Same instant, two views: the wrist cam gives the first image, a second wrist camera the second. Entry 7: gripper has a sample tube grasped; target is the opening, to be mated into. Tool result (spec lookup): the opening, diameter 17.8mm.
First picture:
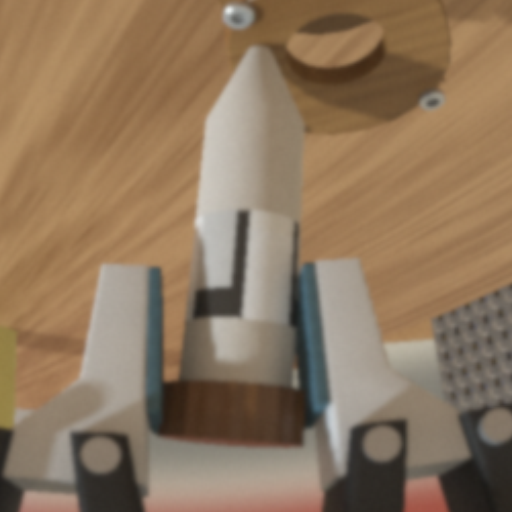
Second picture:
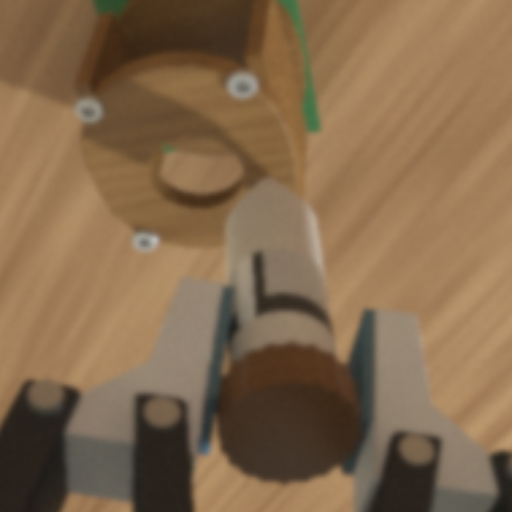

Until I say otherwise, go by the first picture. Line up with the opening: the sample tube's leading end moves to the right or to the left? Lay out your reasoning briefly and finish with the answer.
Tip at (259, 51), opening at (337, 50)
Gap along the axis ≈ 0.6 mm
Pushed straight in, it lands at (259, 49)
Its miss has a component of 77.1 px to the left
Scale that way ≈ 5.83 px/mm
Offset = 77.1 / 5.83 = 13.2 mm
Answer: right
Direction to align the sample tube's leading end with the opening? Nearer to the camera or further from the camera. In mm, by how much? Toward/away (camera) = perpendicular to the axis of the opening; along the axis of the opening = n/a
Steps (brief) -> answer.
The first picture: tip at (259, 51), opening at (337, 50)
The second picture: tip at (267, 186), opening at (195, 174)
Let g be the gap along the axis, d the offset away from the first picture's camera, and s the offset to the right in the first picture
s ≈ -13.2 mm
In the first picture it looks -2.0 mm out along the axis: 0.73 g + 0.69 d + 0.05 s = -2.0
In the second picture it looks 0.2 mm out along the axis: 0.67 g - 0.72 d + 0.16 s = 0.2
Solving: g = 0.6 mm, d = -2.6 mm
Answer: further, 2.6 mm
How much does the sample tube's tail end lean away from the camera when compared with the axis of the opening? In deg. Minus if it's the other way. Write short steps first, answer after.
If it were straight, the sample tube would be seen about 46° from end-on
It's seen about 58° from end-on
Its tail end leans 58 - 46 = 12° further from the camera, so its tip points nearer to the camera
Answer: 12
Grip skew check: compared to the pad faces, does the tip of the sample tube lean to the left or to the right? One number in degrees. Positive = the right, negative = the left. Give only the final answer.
6
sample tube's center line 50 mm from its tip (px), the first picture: (238, 347)
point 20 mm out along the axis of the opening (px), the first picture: (351, 142)
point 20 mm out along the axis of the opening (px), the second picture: (182, 252)
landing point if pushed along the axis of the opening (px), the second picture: (268, 184)
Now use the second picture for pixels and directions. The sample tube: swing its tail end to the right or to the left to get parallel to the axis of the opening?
left
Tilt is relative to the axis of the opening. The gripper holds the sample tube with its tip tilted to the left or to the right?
The tip is tilted to the left.
